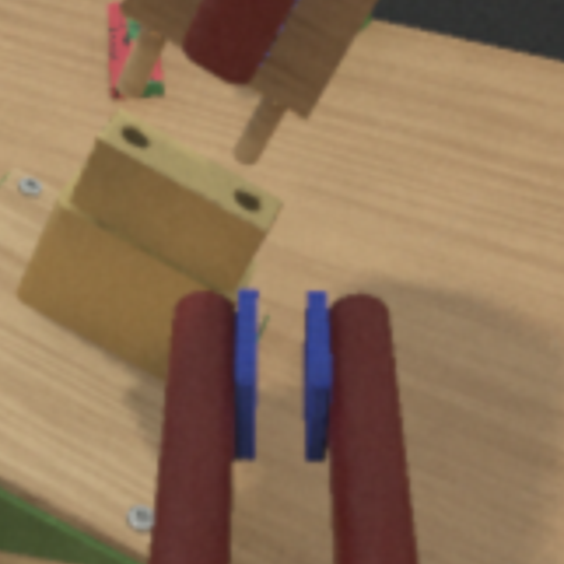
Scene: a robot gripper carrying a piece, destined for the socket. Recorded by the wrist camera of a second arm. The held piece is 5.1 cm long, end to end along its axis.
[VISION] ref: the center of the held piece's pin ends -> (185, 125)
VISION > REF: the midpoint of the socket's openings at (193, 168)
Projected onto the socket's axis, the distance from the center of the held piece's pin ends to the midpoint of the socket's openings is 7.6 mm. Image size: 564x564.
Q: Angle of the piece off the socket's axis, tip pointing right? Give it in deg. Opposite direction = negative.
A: 0
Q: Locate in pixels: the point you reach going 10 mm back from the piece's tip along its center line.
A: (209, 79)
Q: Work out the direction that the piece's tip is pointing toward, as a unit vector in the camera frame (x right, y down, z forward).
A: [-0.43, 0.68, 0.60]
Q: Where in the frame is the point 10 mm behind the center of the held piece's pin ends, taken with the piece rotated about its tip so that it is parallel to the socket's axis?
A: (209, 79)
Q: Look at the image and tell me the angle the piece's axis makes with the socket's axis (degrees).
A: 0°
